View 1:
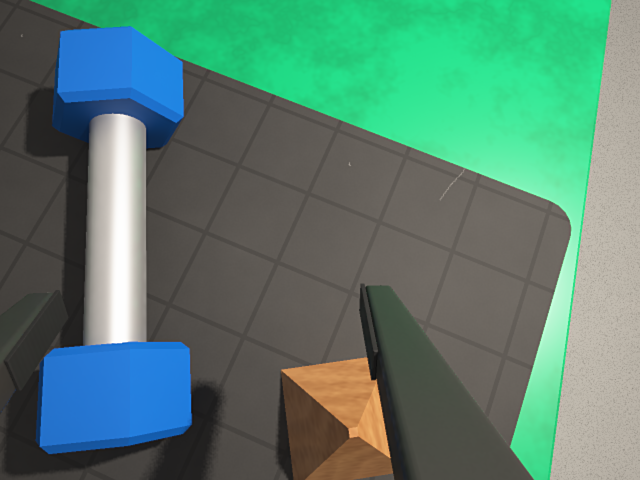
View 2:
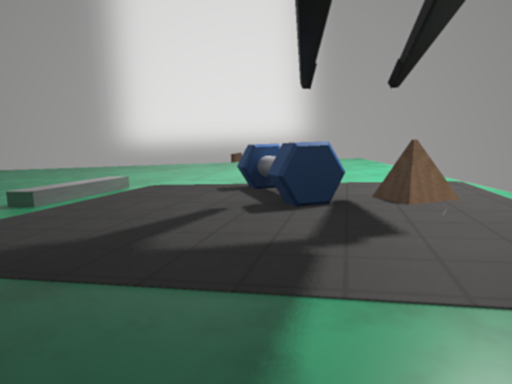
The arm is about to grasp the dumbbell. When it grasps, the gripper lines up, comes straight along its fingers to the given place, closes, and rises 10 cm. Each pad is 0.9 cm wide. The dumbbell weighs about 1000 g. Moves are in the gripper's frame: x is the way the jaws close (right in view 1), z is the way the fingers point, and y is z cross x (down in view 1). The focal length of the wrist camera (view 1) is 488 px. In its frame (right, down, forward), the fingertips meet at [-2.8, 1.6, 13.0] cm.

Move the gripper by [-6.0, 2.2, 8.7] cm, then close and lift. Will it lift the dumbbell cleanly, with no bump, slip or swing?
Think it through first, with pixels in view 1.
Open fingertips: [22, 226] and [202, 222]
Their height above the table: 2.4 cm
Way in: clear.
The fingers overlap it by 2.3 cm from their tips.
Width at the pads: 2.4 cm
Once gripped, the pads press on it about 5° from head-on.
Weight: about 1000 g
Center of mass: [116, 230]
The pads can hold that.
Answer: Yes.

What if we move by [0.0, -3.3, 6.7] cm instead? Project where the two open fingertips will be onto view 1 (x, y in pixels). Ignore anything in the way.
[120, 111] and [342, 108]

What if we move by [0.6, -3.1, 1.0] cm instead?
[74, 178] and [385, 173]

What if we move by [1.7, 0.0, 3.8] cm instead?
[164, 232] and [398, 228]
